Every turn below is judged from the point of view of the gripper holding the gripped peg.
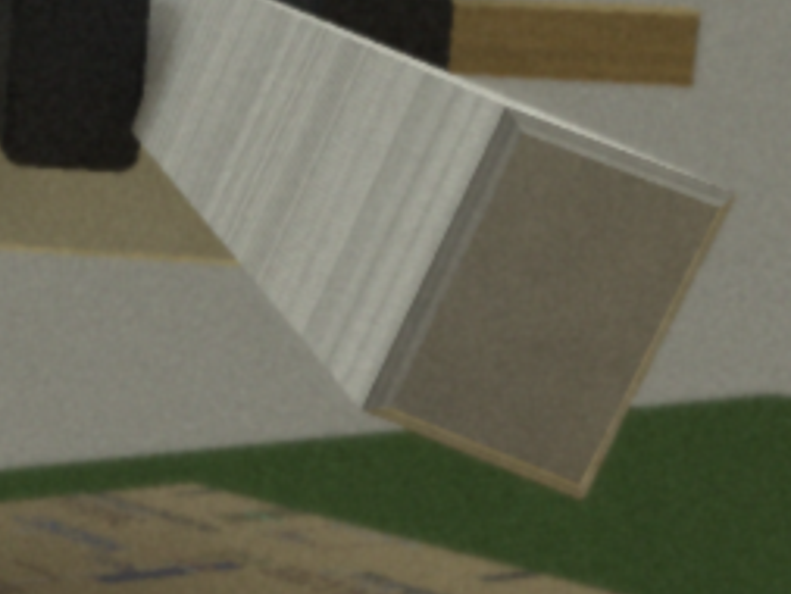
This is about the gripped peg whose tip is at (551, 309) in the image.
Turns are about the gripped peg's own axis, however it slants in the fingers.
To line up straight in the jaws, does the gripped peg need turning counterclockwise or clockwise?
clockwise
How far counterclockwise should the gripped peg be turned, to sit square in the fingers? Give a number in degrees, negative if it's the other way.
-18.7
